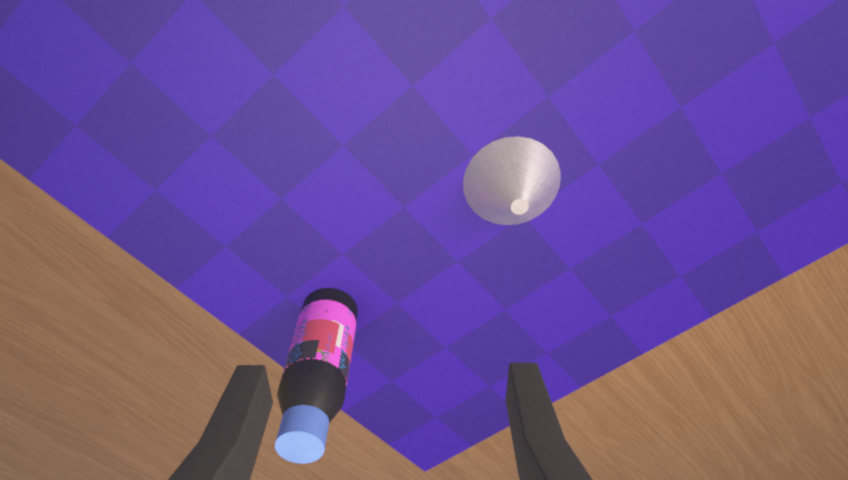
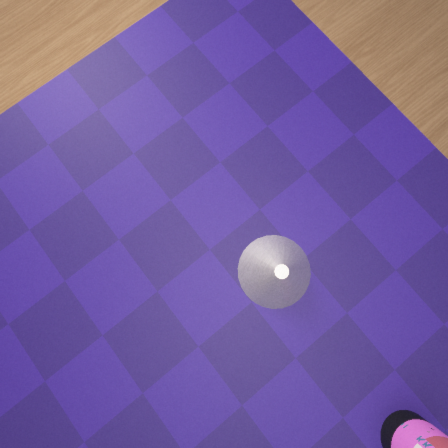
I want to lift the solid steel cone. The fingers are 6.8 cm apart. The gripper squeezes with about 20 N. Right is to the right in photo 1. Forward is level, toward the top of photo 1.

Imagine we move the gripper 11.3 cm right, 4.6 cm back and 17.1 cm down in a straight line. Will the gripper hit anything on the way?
No.
